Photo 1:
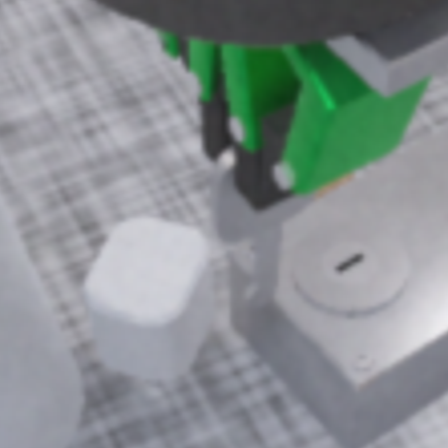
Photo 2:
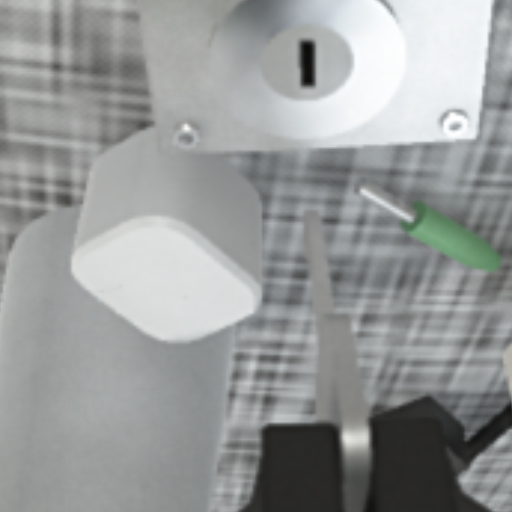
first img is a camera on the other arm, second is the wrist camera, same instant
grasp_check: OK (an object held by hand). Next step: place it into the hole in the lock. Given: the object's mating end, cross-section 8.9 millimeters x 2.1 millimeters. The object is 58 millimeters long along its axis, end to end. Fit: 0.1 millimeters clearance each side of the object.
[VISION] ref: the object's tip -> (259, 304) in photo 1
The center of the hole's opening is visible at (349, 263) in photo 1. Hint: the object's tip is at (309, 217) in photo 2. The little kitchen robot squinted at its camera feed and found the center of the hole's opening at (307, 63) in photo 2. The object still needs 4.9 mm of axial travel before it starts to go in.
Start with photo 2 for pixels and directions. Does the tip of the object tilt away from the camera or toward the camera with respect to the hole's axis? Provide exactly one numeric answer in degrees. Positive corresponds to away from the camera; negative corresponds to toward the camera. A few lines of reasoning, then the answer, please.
If it were straight, the object would be seen about 45° from end-on
It's seen about 44° from end-on
Its back end leans 45 - 44 = 1° toward the camera, so its tip points away from the camera
=> +1
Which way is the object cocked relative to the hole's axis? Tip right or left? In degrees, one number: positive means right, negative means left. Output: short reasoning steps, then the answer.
Tip at (309, 217)
50 mm back along its center line: (344, 463)
If it were straight, that would be at (327, 470)
The difference has a component of 17.8 px right
At about 7.57 px/mm, that's 17.8 / 7.57 = 2.4 mm
Its back end leans asin(2.4 / 50) = 3° that way, so its tip points left
=> -3
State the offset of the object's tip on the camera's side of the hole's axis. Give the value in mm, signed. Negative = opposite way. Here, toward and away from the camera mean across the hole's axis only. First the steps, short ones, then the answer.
Photo 2: tip at (309, 217), hole at (307, 63)
Photo 1: tip at (259, 304), hole at (349, 263)
Let g be the gap along the axis, d the offset away from photo 2's camera, and s the offset to the right in photo 2
s ≈ -1.6 mm
In photo 2 it looks 26.9 mm out along the axis: 0.58 g + 0.82 d + 0.01 s = 26.9
In photo 1 it looks -12.0 mm out along the axis: 0.65 g - 0.55 d - 0.53 s = -12.0
Solving: g = 5.0 mm, d = 29.3 mm
=> -29.3
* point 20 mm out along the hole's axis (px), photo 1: (355, 210)
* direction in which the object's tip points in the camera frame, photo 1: [0.00, 0.50, 0.87]
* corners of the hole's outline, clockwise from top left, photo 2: (299, 40), (314, 39), (315, 86), (300, 87)
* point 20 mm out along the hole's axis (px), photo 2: (314, 145)
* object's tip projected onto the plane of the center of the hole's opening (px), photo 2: (308, 198)
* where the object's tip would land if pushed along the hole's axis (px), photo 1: (259, 316)
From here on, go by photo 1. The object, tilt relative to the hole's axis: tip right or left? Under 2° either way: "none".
left
